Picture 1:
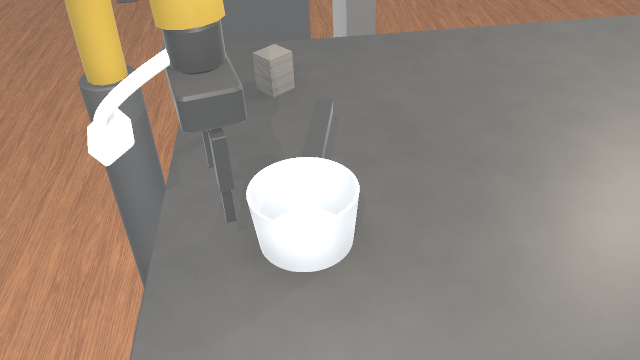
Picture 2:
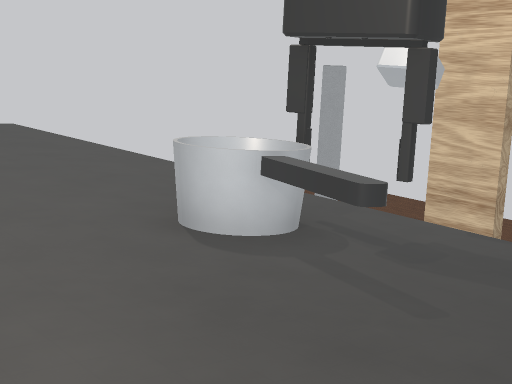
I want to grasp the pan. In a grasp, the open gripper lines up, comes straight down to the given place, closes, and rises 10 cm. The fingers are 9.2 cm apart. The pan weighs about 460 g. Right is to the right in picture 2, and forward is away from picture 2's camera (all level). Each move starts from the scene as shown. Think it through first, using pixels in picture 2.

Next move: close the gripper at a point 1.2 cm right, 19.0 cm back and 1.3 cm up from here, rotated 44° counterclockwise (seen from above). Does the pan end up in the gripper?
Open fingertips: (336, 192) and (485, 198)
Their height above the table: 5.6 cm
Way in: clear.
The fingers overlap it by 0.6 cm from their tips.
They only catch its edge, so the first finger pushes it aside.
Answer: No

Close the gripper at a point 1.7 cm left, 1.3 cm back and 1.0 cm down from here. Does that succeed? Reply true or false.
Open fingertips: (286, 178) and (379, 193)
Their height above the table: 3.4 cm
Way in: a finger hits the pan at (290, 141).
Answer: false

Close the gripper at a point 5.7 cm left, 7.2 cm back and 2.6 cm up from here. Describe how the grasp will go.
Open fingertips: (242, 141) and (341, 154)
Their height above the table: 7.0 cm
Way in: clear.
Between the pads: nothing. They close 0.3 cm short of it.
Answer: The fingers miss it, and close on air.

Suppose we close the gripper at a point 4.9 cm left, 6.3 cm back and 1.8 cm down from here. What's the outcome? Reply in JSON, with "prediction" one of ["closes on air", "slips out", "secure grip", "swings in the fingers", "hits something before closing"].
Open fingertips: (250, 195) and (346, 213)
Their height above the table: 2.5 cm
Way in: clear.
The fingers overlap it by 4.1 cm from their tips.
Width at the pads: 0.7 cm
Once gripped, the pads press on it about 10° from head-on.
Weight: about 460 g
Center of mass: (245, 191), 4.3 cm horizontally from the middle of where it's gripped
The pads can hold that.
Answer: {"prediction": "secure grip"}
